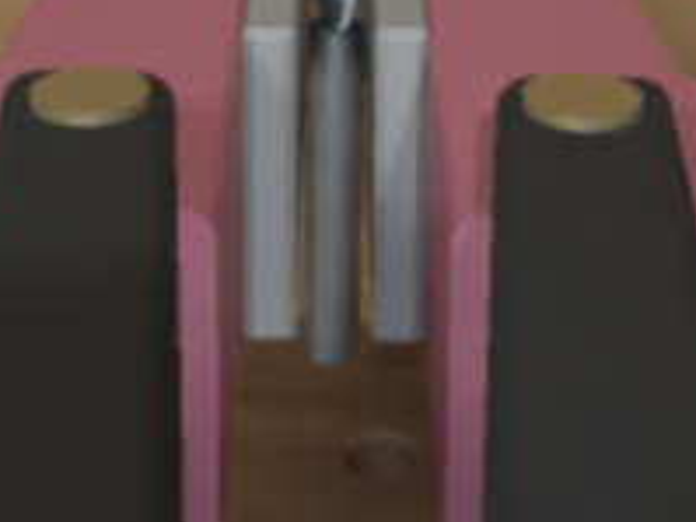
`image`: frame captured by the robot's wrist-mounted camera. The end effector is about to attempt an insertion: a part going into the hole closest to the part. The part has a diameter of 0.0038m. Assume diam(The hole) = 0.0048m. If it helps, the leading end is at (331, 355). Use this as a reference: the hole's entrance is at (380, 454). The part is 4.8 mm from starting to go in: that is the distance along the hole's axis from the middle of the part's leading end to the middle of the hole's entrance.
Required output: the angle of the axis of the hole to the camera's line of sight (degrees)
55
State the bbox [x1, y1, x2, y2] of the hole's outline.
[345, 433, 415, 476]
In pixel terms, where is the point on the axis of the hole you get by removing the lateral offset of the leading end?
(378, 393)
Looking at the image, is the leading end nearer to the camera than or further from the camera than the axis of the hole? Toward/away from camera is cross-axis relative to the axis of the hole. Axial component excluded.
further
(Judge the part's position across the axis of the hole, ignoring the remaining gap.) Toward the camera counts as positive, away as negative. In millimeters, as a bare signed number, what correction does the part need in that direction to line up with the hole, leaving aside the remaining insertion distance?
4.8
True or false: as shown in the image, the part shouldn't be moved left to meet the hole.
True
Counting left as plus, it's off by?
3.1 mm
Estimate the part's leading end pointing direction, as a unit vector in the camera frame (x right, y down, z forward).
[-0.01, 0.98, 0.20]
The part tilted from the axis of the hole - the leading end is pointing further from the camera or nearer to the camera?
nearer
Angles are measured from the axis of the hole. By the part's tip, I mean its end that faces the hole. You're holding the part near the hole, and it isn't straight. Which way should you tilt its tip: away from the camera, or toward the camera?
away
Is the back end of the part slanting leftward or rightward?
It slants rightward.
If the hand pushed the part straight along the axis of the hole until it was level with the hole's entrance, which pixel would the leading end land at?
(334, 414)
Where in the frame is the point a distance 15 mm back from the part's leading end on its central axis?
(334, 154)
